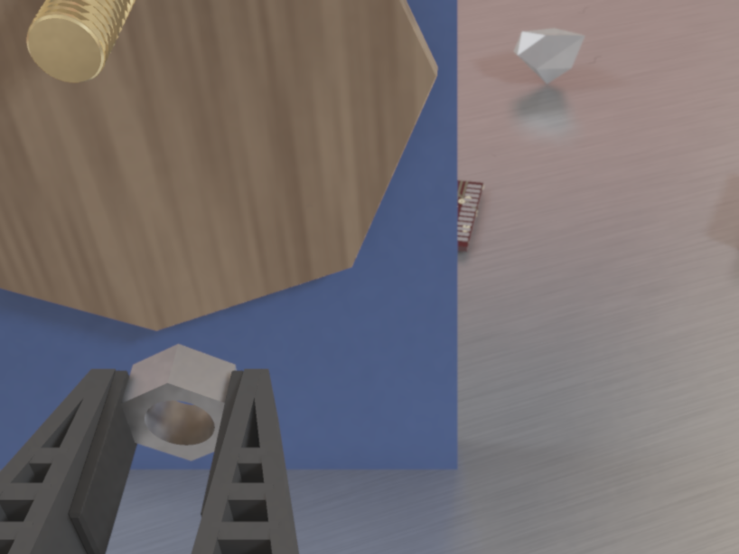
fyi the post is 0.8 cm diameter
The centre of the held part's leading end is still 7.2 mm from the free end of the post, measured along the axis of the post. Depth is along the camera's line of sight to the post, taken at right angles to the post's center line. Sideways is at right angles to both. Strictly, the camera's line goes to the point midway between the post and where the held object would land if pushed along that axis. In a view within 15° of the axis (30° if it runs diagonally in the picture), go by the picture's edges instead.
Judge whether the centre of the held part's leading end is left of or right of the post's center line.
right
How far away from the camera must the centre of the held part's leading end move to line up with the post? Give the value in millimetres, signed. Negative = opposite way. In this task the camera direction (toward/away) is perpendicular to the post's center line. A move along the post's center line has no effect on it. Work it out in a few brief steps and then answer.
Leading end at x=190, y=383, post at x=64, y=51
Gap along the axis ≈ 7.2 mm
Pushed straight on, it lands at x=200, y=343
Its miss has a component of 223.9 px farther from the camera
Scale that way ≈ 6.38 px/mm
Offset = 223.9 / 6.38 = 35.1 mm
So: -35.1
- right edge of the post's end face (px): x=102, y=66
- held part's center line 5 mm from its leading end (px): x=182, y=412
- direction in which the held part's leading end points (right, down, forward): [0.00, -0.71, 0.70]
